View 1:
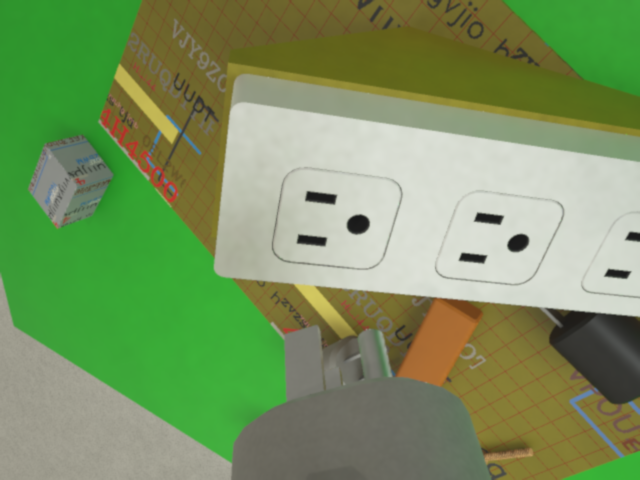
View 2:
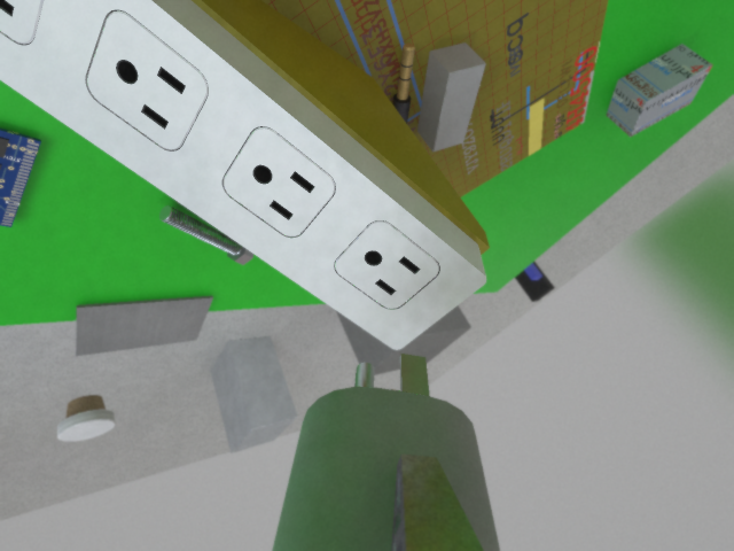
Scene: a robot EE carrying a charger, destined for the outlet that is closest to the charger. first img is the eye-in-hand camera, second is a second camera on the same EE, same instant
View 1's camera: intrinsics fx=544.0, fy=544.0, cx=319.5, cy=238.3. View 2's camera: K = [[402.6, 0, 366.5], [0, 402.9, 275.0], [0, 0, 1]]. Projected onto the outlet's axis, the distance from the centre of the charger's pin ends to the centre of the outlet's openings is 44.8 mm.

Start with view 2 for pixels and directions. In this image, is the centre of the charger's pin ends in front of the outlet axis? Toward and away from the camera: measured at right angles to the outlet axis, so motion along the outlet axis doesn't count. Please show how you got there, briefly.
View 2: leading end at [387, 371], outlet at [386, 268]
View 1: leading end at [339, 344], outlet at [336, 222]
Let g be the gap along the axis, d the offset away from view 2's camera, and s the offset to the right in view 2
s ≈ 3.8 mm
In view 2 it looks 26.5 mm out along the axis: 0.55 g + 0.84 d - 0.02 s = 26.5
In view 1 it looks 22.3 mm out along the axis: 0.53 g - 0.83 d + 0.2 s = 22.3
Solving: g = 44.5 mm, d = 2.5 mm
=> No
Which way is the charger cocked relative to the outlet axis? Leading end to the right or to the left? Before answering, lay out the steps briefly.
Leading end at [387, 371]
30 mm back along its center line: [386, 480]
If it were straight, that would be at [378, 485]
The difference has a component of 7.5 px to the right
At about 5.11 px/mm, that's 7.5 / 5.11 = 1.5 mm
Its tail end leans asin(1.5 / 30) = 3° that way, so its leading end points to the left
=> Left
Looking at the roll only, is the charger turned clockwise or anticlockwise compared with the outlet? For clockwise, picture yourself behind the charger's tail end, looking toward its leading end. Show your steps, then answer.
Across its leading end, its midline runs from [356, 366] to [418, 376]
Matched to the outlet, that would run from [363, 355] to [411, 387]
So it's rolled about 30° anticlockwise
=> Anticlockwise
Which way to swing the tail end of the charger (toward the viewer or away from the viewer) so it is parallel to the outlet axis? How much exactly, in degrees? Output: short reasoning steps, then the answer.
If it were straight, the charger would be seen about 47° from end-on
It's seen about 43° from end-on
Its tail end leans 47 - 43 = 4° toward the viewer, so its leading end points away from the viewer
=> Away, 4°
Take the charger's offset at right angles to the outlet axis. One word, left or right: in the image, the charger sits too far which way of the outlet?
right
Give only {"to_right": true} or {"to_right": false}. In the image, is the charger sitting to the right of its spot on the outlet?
{"to_right": true}
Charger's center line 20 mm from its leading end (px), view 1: [353, 442]
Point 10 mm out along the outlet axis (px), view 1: [340, 243]
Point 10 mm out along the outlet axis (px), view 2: [384, 284]
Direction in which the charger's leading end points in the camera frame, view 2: [0.06, -0.50, 0.86]
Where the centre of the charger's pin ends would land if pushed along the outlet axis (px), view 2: [396, 275]
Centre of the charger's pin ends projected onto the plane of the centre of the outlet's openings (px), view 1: [318, 220]
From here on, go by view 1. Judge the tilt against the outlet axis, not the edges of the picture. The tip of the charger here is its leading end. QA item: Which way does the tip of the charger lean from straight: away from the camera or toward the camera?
The tip leans 5° toward the camera.
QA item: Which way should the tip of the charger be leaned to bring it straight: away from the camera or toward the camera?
The tip should be leaned 5° away from the camera.
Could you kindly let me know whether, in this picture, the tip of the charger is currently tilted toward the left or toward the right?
The tip is tilted toward the right.
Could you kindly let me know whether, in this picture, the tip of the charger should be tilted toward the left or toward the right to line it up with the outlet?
The tip should be tilted toward the left.
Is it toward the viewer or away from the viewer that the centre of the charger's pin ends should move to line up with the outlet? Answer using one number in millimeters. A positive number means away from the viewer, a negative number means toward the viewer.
1.5
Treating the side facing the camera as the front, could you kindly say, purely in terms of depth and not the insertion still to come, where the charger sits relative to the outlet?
In front of it
